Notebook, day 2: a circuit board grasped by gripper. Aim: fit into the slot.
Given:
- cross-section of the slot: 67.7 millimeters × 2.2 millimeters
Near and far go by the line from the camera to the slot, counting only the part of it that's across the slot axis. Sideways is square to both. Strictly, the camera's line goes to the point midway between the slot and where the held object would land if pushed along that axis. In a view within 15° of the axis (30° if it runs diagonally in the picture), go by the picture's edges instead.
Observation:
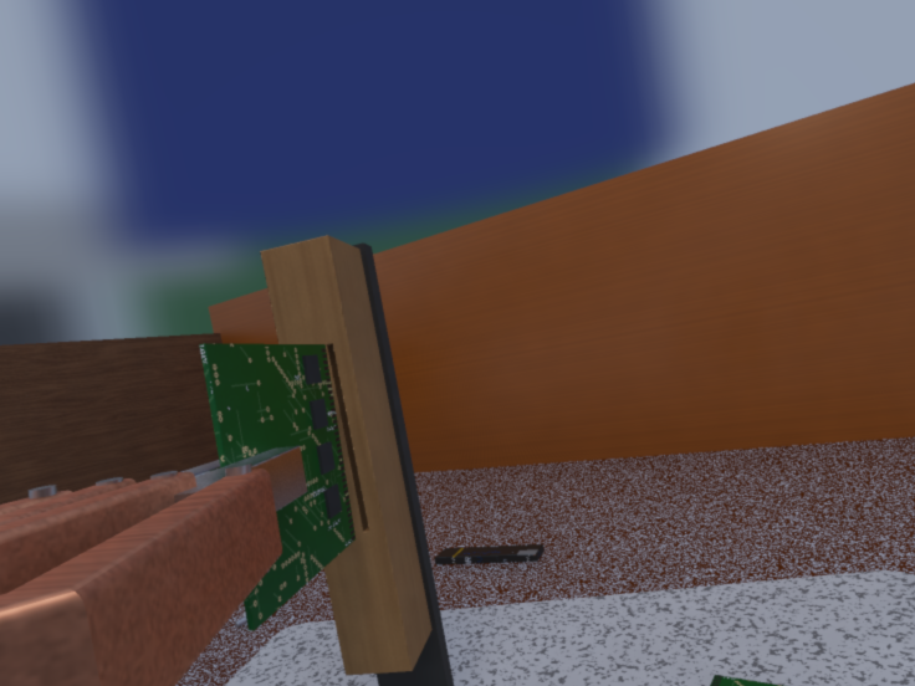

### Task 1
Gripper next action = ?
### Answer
Twist the circuit board 2° counterclockwise, as seen from its tail end. Then slide it straight in.
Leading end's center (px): (338, 443)
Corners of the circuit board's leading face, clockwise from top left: (321, 348), (326, 348), (355, 535), (351, 535)
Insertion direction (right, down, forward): [0.19, -0.10, 0.98]
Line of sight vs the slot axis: 23°
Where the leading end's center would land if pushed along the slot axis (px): (348, 438)
